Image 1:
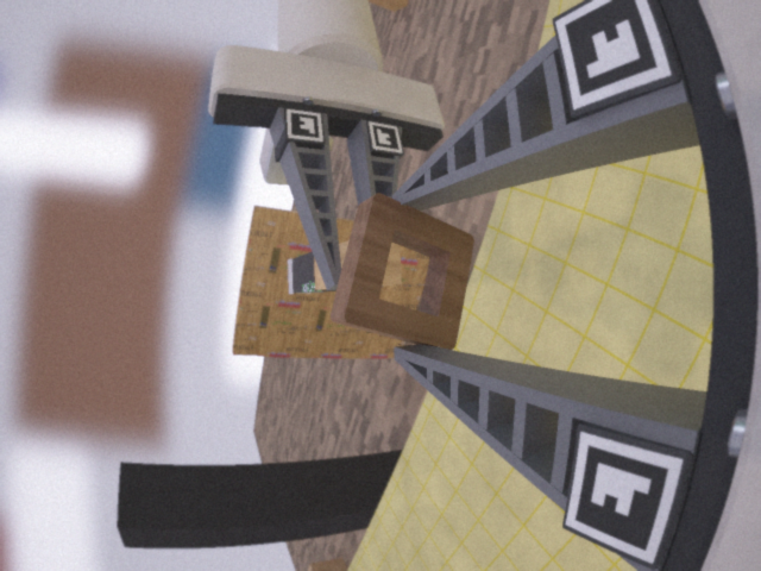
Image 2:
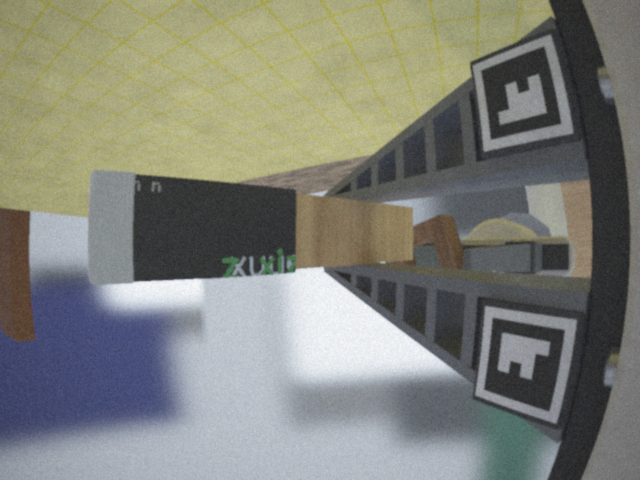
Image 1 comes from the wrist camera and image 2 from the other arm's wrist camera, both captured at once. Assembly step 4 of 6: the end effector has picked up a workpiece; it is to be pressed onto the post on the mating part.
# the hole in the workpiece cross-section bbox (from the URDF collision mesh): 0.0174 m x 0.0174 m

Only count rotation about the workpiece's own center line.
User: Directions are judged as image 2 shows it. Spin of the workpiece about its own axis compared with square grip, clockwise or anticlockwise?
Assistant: anticlockwise
